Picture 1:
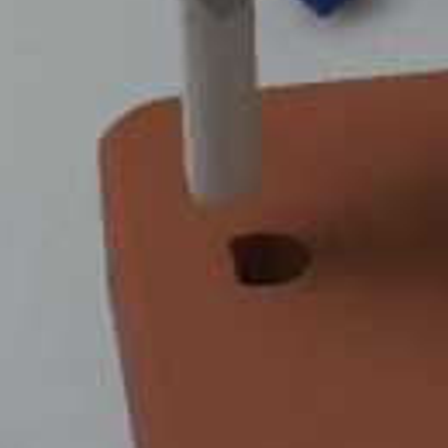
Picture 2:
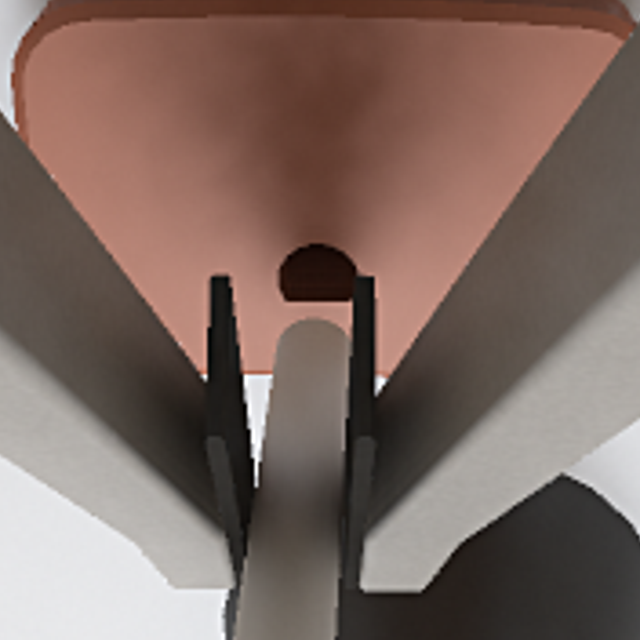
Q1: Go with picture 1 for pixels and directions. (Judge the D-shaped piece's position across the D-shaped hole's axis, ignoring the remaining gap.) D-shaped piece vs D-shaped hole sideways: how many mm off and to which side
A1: 4.6 mm, left
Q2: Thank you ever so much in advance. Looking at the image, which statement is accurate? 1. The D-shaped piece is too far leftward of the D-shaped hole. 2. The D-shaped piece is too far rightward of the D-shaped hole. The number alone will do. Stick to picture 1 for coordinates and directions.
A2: 1
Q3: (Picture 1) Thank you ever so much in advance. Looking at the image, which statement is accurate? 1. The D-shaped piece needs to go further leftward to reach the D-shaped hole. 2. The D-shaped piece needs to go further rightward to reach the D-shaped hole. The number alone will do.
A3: 2
